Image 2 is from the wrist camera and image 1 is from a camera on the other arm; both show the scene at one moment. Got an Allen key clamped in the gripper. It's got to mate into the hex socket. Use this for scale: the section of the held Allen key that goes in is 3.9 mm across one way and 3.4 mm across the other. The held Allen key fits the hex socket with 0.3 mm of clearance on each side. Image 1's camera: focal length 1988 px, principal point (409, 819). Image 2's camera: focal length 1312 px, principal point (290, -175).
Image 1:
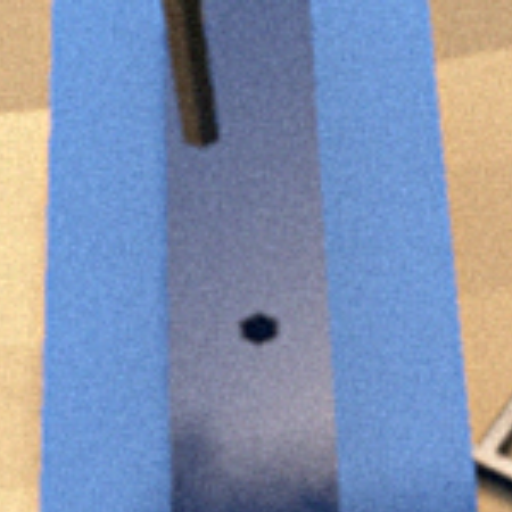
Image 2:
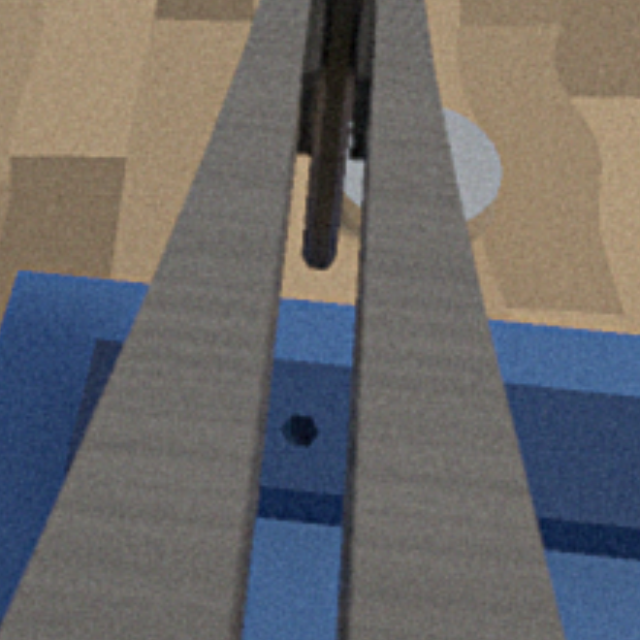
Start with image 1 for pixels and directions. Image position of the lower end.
(201, 136)

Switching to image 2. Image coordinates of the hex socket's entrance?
(300, 430)

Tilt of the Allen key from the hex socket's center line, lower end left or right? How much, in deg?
1° left

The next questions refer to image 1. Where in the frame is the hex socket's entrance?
(259, 328)

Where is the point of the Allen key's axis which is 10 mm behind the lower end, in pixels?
(188, 49)

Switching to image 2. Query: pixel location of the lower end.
(318, 259)

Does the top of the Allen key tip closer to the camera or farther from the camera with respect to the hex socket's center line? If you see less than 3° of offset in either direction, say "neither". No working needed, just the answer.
neither

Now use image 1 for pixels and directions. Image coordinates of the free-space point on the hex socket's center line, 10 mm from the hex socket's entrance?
(252, 261)

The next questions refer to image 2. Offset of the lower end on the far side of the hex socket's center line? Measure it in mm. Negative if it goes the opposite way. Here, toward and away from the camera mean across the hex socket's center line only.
3.5

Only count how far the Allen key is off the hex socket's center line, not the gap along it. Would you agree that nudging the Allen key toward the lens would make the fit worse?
No

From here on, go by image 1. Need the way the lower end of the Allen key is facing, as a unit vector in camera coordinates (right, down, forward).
[0.02, 0.46, 0.89]

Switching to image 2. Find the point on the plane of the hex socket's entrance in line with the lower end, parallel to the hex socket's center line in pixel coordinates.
(306, 404)

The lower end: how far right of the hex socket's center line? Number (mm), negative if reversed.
0.5

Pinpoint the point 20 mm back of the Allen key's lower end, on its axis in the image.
(331, 125)

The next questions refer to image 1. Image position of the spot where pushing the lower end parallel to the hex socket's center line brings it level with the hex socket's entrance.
(226, 327)

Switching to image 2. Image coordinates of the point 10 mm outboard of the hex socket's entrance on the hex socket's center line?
(304, 378)
